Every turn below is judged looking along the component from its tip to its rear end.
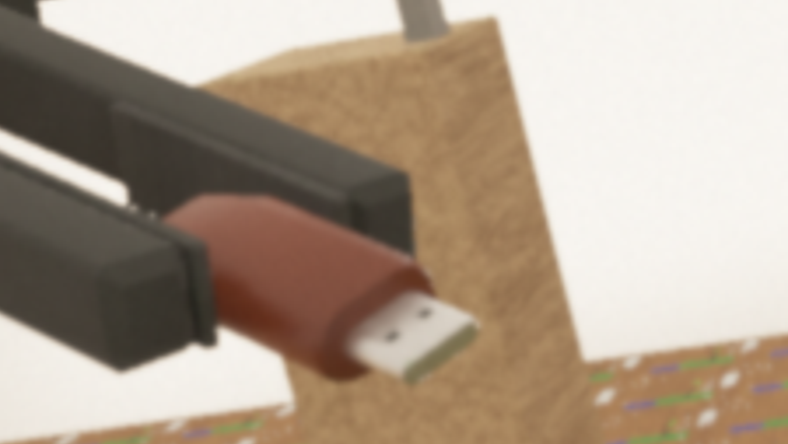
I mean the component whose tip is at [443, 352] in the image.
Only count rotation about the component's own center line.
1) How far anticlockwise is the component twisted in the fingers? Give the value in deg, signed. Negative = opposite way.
14

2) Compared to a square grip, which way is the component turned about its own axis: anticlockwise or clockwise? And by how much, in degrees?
14° anticlockwise
